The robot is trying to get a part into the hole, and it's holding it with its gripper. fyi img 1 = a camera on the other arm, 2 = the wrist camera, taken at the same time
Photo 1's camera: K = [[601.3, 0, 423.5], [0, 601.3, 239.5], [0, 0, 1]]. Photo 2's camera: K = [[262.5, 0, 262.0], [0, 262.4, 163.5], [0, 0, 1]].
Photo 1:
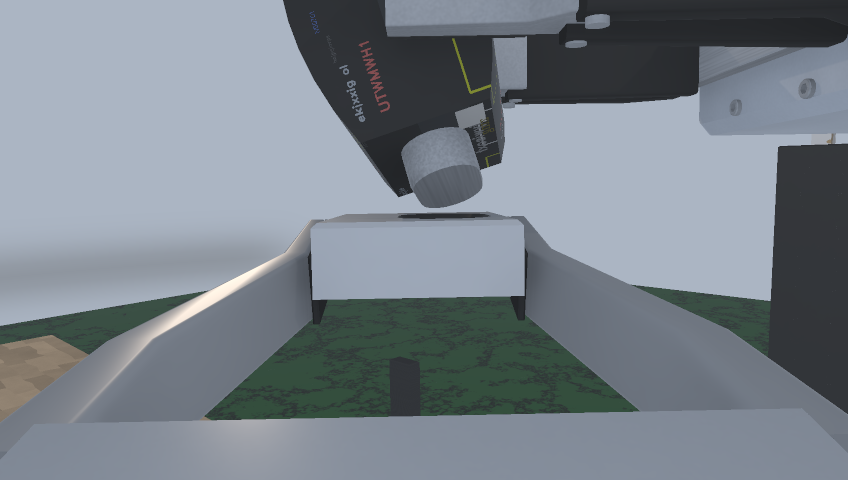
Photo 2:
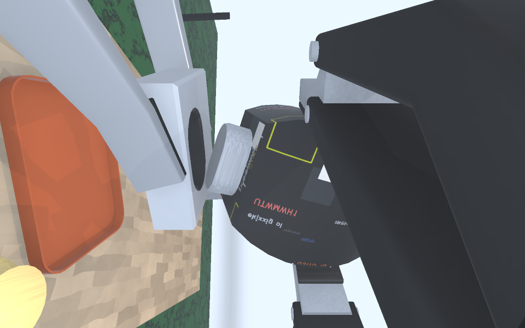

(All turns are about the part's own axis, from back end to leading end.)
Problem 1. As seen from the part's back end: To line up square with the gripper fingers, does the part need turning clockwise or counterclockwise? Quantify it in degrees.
counterclockwise, 5°

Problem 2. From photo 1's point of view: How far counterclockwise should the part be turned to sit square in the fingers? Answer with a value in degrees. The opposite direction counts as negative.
-5

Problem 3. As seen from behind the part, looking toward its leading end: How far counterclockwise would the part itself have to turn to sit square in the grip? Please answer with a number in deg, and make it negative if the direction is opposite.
5

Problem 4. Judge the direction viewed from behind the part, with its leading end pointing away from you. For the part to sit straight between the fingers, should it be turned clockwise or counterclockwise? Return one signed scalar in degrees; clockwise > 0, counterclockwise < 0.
-5
